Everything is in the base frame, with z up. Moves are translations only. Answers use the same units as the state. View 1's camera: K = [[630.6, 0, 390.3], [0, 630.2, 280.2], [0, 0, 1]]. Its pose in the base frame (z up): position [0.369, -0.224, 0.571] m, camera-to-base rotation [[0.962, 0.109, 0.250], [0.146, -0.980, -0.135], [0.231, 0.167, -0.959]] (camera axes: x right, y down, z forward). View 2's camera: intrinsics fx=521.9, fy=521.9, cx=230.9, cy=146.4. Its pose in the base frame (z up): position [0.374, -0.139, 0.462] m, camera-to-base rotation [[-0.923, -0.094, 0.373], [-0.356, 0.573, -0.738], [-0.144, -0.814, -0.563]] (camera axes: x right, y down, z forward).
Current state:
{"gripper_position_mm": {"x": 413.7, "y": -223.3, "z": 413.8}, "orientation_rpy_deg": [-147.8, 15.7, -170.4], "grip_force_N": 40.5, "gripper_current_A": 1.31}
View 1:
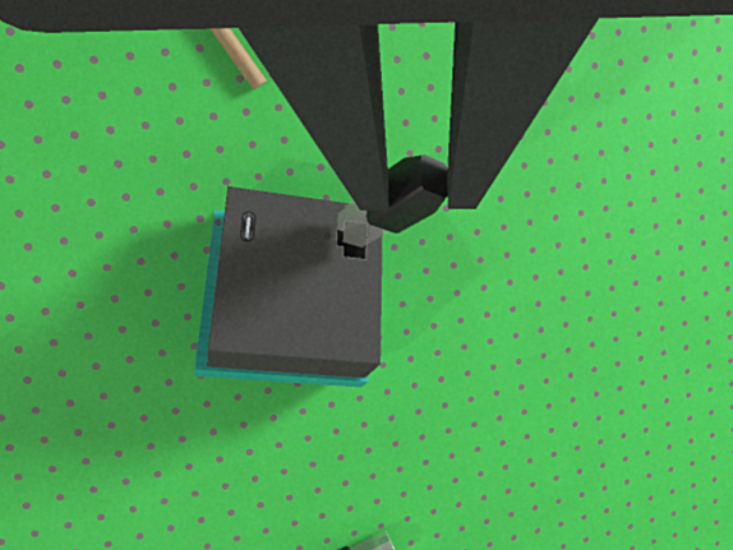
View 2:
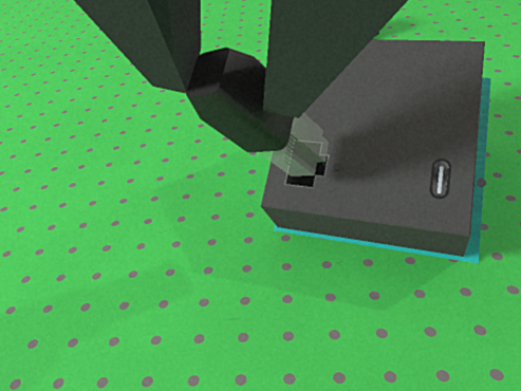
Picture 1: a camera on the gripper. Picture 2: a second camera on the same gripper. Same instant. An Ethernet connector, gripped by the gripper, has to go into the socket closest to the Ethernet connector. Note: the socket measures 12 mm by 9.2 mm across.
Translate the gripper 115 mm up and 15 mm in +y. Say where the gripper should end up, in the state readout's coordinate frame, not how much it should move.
{"x": 413.7, "y": -208.3, "z": 528.8}
